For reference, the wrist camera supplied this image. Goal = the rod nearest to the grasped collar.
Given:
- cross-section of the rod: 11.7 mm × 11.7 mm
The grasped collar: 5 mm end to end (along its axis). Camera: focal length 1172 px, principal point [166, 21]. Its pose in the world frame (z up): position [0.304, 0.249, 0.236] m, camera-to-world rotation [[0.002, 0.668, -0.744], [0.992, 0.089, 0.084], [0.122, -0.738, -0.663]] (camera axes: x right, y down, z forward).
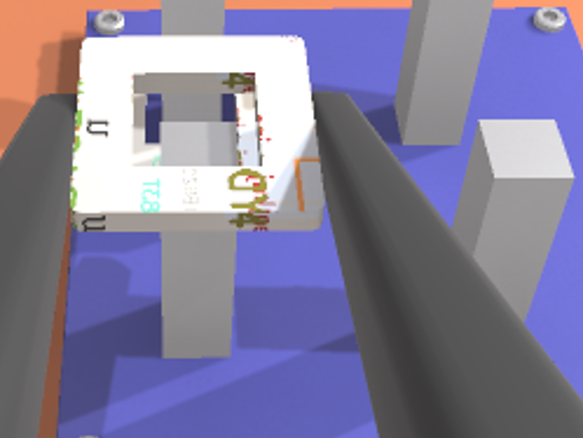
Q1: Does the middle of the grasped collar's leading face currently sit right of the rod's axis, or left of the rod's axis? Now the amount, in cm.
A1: 0.07 cm left

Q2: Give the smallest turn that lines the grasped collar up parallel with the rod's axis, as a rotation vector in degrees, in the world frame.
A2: [0, 0, 0]

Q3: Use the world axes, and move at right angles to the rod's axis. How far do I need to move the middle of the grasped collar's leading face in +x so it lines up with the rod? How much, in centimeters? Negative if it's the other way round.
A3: +0.22

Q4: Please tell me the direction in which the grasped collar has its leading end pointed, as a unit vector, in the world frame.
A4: [-0.01, 0.13, -0.99]

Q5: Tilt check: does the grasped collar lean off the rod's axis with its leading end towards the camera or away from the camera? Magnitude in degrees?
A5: 0°

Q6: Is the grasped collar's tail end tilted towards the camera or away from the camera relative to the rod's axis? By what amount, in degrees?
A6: 0°

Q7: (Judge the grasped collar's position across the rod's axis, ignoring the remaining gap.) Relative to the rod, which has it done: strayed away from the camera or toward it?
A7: away

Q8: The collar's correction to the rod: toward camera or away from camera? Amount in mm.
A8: Toward camera, 2.2 mm.

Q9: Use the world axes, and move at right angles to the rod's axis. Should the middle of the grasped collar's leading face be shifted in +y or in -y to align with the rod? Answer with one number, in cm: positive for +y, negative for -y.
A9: +0.06

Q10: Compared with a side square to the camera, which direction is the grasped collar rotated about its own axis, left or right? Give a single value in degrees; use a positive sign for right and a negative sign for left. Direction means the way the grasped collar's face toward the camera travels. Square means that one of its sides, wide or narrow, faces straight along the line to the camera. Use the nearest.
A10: +2
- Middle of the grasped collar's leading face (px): [194, 138]
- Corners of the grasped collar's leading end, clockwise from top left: [83, 57], [301, 56], [323, 231], [71, 233]
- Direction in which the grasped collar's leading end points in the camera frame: [0.01, 0.74, 0.67]

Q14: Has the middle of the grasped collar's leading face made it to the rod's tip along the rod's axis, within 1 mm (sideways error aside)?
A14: Yes
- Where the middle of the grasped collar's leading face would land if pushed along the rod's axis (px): [194, 139]
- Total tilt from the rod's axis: 0°
